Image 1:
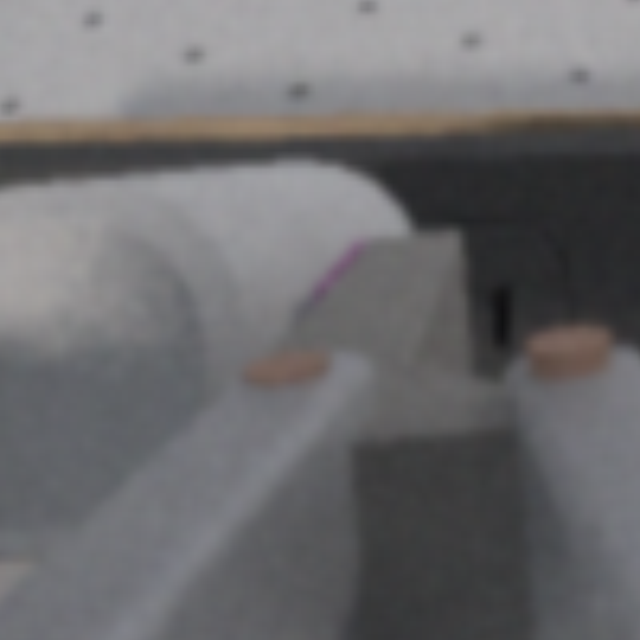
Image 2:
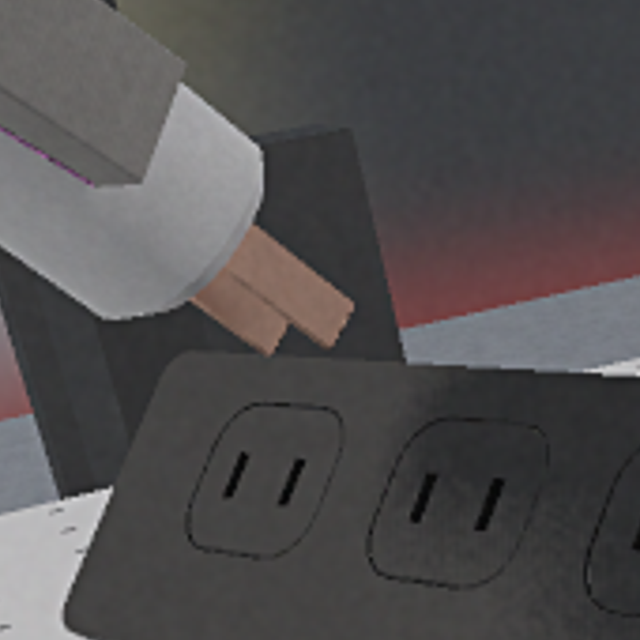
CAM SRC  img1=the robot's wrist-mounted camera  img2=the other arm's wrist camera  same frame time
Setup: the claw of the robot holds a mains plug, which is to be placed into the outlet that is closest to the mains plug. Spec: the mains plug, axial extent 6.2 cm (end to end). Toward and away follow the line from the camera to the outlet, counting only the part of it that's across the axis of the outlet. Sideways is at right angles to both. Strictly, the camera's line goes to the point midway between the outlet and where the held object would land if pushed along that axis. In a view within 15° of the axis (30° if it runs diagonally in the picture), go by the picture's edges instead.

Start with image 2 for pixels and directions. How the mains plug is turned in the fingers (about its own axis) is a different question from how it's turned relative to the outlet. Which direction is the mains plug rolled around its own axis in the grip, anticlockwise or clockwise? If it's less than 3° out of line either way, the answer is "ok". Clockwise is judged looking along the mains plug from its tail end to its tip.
ok
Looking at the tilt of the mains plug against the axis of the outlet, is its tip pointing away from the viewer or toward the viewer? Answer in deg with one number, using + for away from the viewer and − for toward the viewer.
-8
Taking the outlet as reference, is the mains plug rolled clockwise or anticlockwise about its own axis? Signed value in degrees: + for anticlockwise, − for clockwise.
3
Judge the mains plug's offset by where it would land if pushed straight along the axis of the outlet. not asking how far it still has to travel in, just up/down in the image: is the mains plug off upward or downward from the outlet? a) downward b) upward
b
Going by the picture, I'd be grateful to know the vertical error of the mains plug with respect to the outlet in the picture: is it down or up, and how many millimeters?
Up, 8 mm
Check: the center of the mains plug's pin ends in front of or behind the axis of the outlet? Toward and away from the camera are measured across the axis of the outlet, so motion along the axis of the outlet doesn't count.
Behind
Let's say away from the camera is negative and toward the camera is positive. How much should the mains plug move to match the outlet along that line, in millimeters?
+8 mm
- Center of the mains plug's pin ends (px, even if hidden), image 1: (351, 279)
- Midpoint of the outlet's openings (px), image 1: (446, 318)
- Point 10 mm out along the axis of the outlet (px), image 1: (431, 340)
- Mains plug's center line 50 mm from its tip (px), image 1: (120, 348)
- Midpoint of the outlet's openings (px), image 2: (456, 500)
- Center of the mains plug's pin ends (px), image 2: (311, 331)
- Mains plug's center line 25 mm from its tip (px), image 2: (138, 199)
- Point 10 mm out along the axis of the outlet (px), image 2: (399, 467)
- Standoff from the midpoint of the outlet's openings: 25 mm
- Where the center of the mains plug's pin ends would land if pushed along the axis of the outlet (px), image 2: (458, 425)
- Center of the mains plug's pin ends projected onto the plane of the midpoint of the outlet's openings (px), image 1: (401, 230)
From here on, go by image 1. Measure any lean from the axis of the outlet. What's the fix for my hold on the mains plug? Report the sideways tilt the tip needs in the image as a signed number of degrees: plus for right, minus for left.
-6°
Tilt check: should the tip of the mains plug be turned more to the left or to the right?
left
